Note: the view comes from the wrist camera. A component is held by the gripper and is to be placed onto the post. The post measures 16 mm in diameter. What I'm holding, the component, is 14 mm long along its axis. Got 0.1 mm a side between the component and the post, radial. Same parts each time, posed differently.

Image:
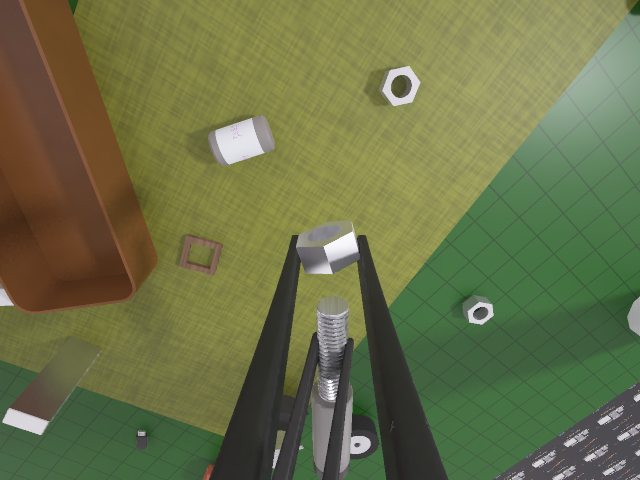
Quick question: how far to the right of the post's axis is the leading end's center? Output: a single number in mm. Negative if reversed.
-0.1
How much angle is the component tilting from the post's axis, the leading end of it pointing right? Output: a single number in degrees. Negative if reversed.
17
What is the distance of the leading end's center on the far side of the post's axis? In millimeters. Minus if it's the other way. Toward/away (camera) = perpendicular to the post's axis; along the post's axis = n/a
6.3
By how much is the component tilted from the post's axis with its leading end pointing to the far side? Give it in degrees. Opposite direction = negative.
-5
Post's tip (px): (332, 305)

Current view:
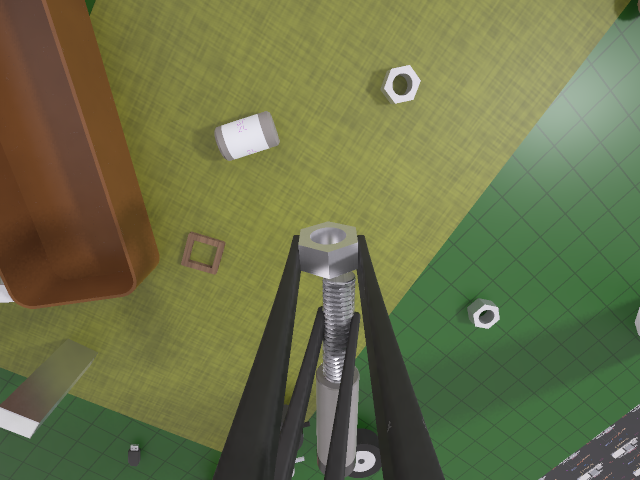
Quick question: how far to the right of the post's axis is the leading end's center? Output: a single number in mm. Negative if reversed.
-4.5
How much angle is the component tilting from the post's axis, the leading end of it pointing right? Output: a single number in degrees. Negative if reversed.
3
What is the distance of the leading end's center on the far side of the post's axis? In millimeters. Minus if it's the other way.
1.7
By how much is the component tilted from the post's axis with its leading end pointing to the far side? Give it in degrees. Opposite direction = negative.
6
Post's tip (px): (338, 274)

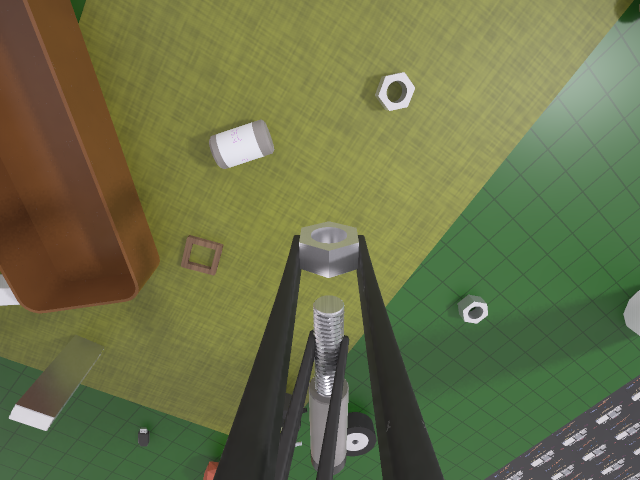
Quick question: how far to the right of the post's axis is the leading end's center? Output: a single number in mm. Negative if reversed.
0.0
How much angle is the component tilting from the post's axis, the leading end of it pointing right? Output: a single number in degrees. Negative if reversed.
0
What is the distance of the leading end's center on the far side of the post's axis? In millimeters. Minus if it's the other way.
0.0
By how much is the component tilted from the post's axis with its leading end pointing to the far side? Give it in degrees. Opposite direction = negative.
0
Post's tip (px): (328, 304)

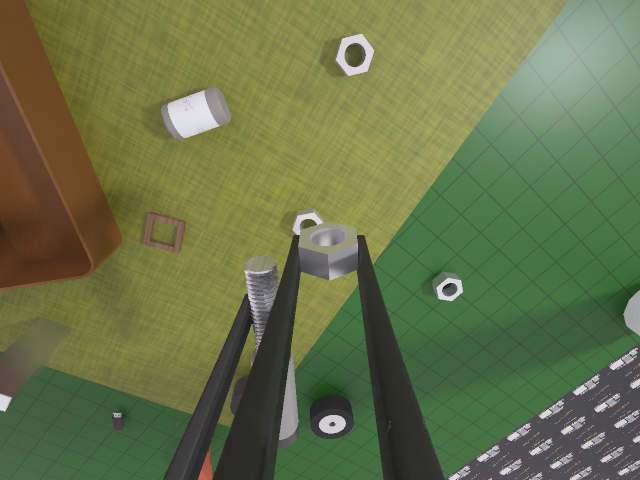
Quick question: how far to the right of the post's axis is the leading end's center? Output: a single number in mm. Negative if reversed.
32.3
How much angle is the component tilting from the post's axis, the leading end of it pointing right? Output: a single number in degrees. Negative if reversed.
3
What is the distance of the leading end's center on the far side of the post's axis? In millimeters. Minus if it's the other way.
-4.7
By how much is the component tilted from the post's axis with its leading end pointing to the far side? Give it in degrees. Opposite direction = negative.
2
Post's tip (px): (260, 263)

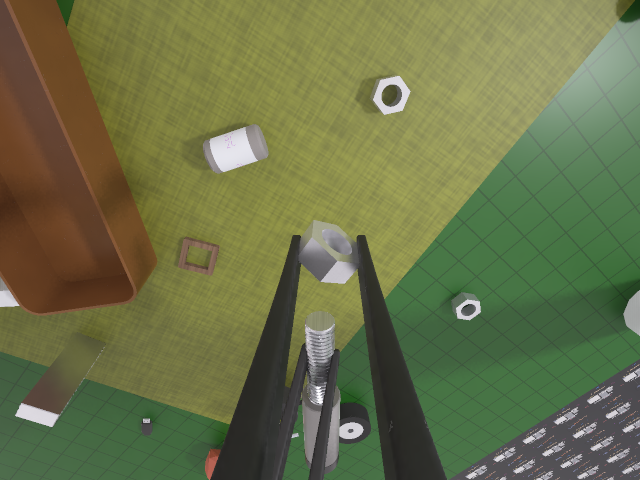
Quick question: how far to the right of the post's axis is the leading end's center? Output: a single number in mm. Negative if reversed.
0.9
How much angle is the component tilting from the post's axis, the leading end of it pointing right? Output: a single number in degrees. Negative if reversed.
-33
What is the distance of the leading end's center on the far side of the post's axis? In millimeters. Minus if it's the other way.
1.9
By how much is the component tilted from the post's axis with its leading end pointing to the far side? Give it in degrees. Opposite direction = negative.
4
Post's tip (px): (319, 320)

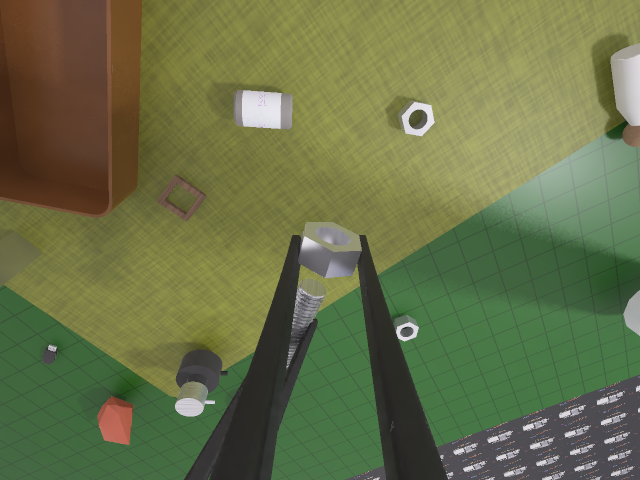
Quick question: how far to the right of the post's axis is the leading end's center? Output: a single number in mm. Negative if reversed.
-0.4
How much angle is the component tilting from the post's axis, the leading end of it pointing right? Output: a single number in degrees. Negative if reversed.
6
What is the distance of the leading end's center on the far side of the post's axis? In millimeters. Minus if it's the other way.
-16.6
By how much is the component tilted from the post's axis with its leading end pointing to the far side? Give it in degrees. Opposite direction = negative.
-1
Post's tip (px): (313, 287)

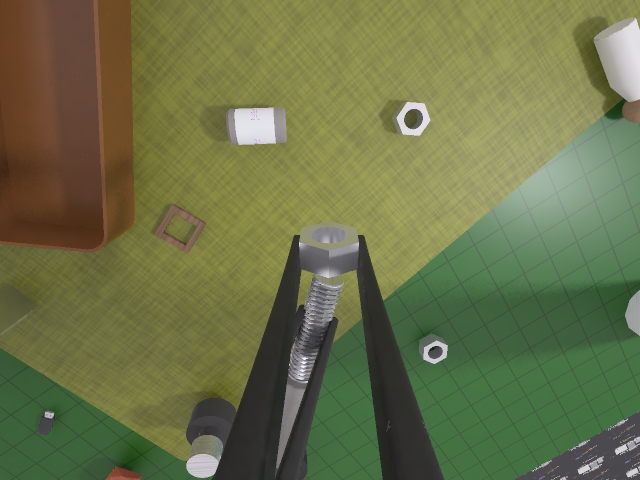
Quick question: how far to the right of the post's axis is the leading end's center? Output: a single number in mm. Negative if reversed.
-2.2
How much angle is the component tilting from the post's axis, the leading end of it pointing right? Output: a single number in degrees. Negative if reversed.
14
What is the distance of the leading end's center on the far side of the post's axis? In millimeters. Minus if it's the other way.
-3.0
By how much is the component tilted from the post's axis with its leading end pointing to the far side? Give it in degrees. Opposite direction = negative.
9
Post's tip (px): (328, 277)

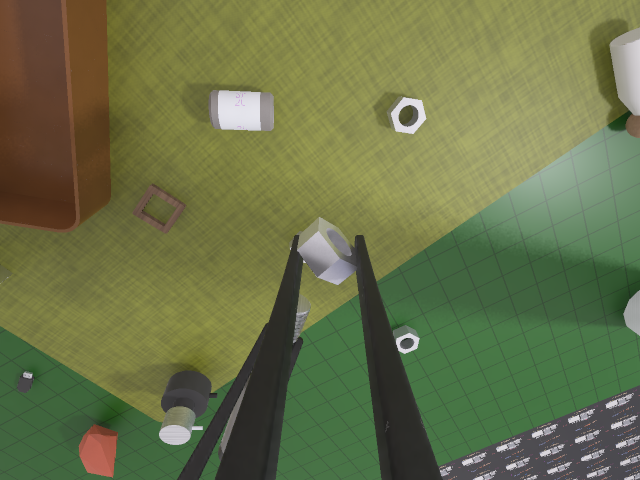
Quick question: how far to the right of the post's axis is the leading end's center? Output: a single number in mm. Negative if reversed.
2.3
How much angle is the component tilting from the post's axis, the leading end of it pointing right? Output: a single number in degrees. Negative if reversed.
-25
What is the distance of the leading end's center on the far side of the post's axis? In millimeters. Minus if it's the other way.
5.9
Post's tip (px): (295, 302)
